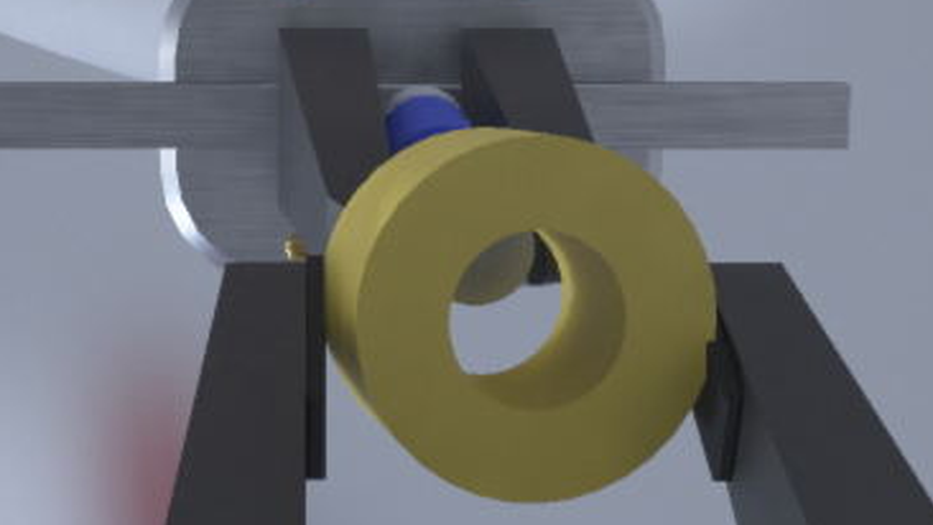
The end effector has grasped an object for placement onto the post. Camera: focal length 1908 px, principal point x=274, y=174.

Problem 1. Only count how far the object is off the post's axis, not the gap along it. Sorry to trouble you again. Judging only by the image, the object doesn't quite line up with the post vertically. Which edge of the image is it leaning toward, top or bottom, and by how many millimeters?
Bottom, 1.5 mm
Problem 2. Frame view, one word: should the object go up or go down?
up
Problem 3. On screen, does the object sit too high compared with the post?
No
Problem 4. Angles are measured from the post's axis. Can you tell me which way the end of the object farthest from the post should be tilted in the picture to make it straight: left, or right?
Left
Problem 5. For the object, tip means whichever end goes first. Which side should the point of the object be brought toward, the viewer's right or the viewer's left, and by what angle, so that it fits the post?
The viewer's right, 9°
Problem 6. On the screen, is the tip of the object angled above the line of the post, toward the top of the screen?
No
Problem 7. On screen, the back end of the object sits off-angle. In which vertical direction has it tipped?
Up
